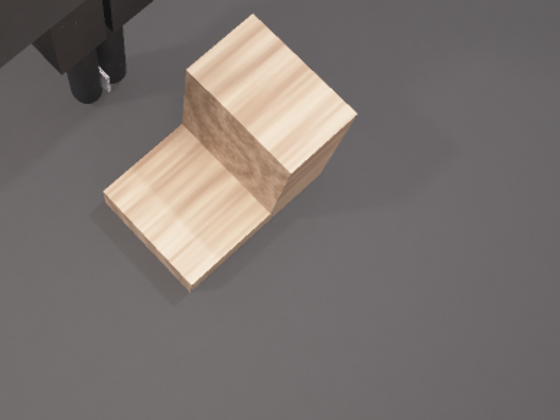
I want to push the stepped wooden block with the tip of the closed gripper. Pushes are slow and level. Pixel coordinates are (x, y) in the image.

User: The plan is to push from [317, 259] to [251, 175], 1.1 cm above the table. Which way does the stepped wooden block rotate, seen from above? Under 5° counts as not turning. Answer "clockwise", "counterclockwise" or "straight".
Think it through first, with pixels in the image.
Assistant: In the image, it goes mostly up.
The center of mass is at [241, 147]. Projected to the push's height, it's at [237, 161].
The push's line passes through the center of mass.
Pushing up, through the center of mass, slides it with almost no turn.
Answer: straight
